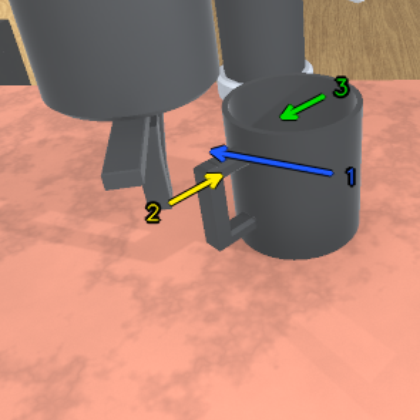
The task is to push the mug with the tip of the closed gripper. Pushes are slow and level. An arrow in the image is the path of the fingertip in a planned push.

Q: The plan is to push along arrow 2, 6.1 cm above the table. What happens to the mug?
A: It slides along with almost no turn.
